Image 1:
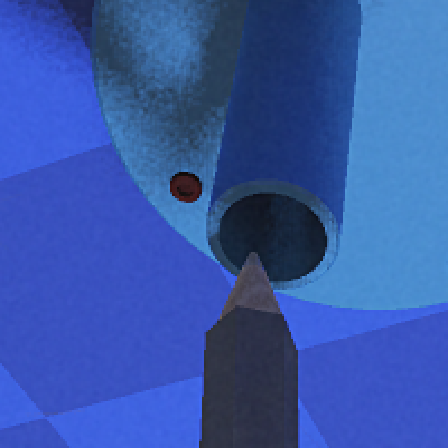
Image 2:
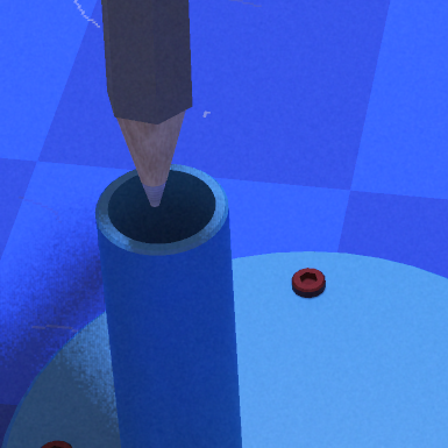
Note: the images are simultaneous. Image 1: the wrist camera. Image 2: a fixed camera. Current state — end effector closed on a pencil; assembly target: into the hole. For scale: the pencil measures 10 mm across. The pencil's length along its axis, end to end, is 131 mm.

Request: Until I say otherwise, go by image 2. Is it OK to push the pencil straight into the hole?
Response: No. Swing the pencil's tail end 5° towards the camera, pivoting on its leading end. Shift the pencil 2.0 mm away from the camera. Then guide it straight in.
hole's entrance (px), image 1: (272, 238)
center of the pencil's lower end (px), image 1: (253, 255)
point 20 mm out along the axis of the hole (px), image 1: (255, 359)
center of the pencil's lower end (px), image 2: (155, 204)
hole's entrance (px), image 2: (161, 206)
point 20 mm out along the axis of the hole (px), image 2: (151, 76)
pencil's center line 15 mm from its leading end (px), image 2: (149, 99)
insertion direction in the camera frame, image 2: [-0.06, 0.75, 0.66]
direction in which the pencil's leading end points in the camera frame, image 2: [-0.06, 0.81, 0.58]
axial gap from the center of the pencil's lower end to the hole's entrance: 2.3 mm
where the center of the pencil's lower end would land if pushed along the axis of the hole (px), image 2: (156, 218)
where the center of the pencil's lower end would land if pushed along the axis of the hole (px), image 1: (255, 242)
